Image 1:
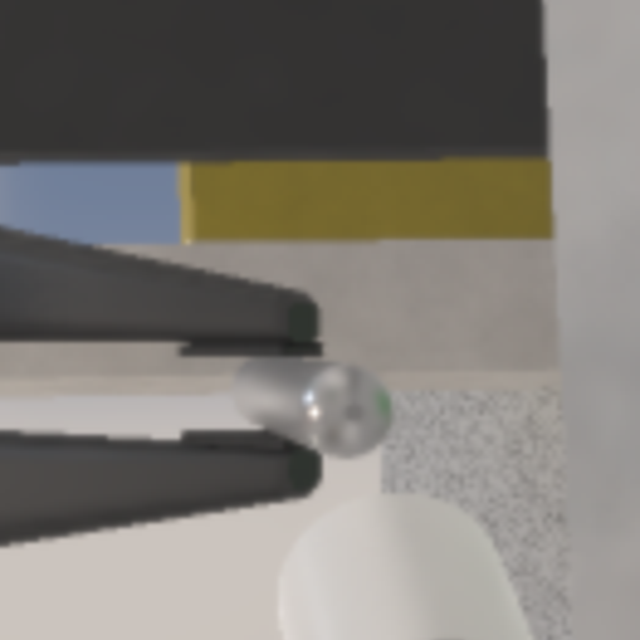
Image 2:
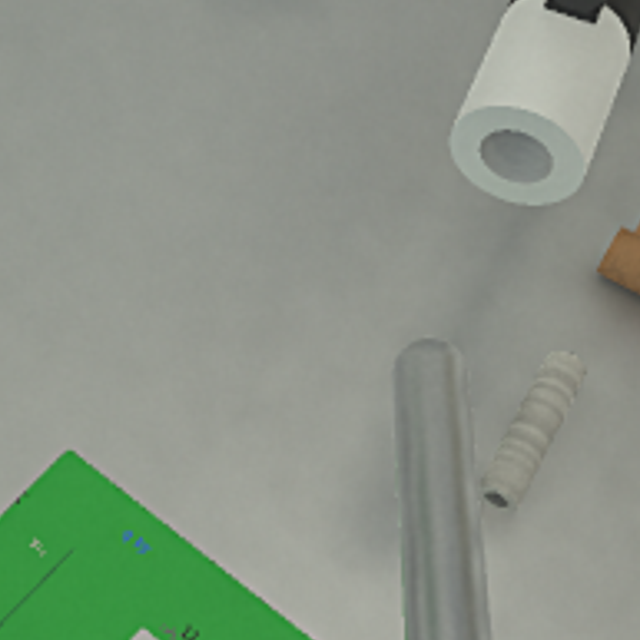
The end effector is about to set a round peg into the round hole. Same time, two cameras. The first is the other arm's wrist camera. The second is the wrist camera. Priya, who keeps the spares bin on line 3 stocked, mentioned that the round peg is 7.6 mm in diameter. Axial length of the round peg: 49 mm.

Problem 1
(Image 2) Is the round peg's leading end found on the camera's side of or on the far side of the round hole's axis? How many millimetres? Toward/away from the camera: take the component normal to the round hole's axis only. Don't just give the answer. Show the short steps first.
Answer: Image 2: tip at (427,343), round hole at (515,157)
Image 1: tip at (354,413), round hole at (390,592)
Let g be the gap along the axis, d the offset away from image 2's camera, and s the offset to the right in image 2
s ≈ -1.0 mm
In image 2 it looks 19.7 mm out along the axis: 0.77 g + 0.64 d = 19.7
In image 1 it looks 1.2 mm across the axis (right is positive): 0.97 d - 0.23 s = 1.2
Solving: g = 24.8 mm, d = 1.0 mm
=> Far side, 1.0 mm
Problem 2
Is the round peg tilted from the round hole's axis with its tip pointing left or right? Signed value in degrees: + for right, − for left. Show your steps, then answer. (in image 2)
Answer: Tip at (427,343)
30 mm back along its center line: (448,633)
If it were straight, that would be at (313,610)
The difference has a component of 132.1 px right
At about 11.43 px/mm, that's 132.1 / 11.43 = 11.6 mm
Its tail end leans asin(11.6 / 30) = 23° that way, so its tip points left
=> -23
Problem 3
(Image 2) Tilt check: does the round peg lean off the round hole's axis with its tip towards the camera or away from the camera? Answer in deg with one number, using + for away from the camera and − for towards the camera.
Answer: 4
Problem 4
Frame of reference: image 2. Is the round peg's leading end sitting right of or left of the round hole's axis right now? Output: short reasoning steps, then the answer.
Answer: Tip at (427,343), round hole at (515,157)
Gap along the axis ≈ 24.9 mm
Pushed straight in, it lands at (505,159)
Its miss has a component of 9.2 px left
Scale that way ≈ 9.42 px/mm
Offset = 9.2 / 9.42 = 1.0 mm
=> Left
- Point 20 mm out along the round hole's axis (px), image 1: (349,454)
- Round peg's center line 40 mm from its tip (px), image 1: (280,393)
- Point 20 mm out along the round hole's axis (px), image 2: (454,303)
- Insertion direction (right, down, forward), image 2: [0.39, -0.82, 0.43]
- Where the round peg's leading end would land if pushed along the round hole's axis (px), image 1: (405,578)
